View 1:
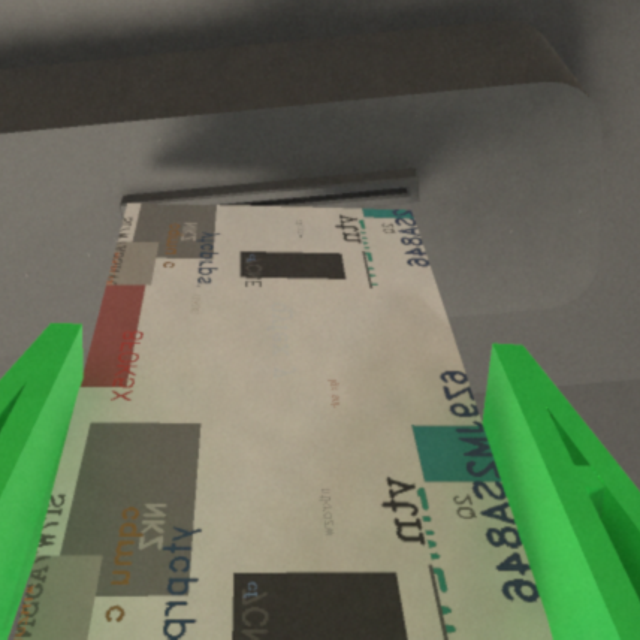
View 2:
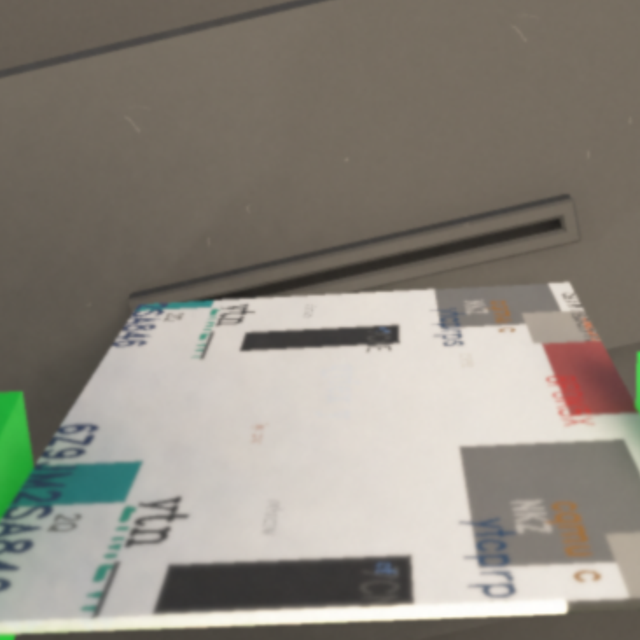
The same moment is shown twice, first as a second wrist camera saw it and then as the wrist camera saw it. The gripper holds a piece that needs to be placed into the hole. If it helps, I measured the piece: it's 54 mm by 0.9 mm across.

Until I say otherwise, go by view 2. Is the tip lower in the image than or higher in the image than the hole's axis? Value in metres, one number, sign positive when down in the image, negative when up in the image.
+0.0022
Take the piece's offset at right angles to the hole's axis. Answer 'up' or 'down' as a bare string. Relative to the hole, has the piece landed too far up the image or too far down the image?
down
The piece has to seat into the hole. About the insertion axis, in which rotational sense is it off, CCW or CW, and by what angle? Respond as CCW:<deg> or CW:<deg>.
CW:9
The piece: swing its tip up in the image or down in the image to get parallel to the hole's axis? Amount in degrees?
Down, 1°
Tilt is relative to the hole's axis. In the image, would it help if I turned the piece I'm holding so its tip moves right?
No
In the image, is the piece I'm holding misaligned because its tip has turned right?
Yes
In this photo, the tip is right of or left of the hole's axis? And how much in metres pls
Left, 0.0003 m
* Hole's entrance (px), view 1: [269, 204]
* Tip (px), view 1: [271, 208]
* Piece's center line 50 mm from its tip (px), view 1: [278, 393]
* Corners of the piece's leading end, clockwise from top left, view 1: [135, 202], [404, 209], [403, 213], [135, 206]
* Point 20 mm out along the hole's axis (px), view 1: [265, 263]
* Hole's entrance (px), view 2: [353, 271]
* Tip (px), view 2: [352, 296]
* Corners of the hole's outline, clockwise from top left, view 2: [153, 311], [553, 220], [555, 231], [156, 321]
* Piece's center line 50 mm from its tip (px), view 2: [342, 432]
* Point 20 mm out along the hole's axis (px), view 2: [359, 309]
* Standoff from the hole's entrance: 0.0049 m
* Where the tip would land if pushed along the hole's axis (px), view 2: [350, 287]
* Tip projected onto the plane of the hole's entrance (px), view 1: [271, 194]
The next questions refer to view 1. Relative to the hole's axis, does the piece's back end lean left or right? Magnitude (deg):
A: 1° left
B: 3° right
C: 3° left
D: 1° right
B
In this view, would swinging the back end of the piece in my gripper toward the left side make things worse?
No
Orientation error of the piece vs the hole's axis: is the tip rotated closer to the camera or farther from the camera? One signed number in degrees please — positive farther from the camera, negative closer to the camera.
+1
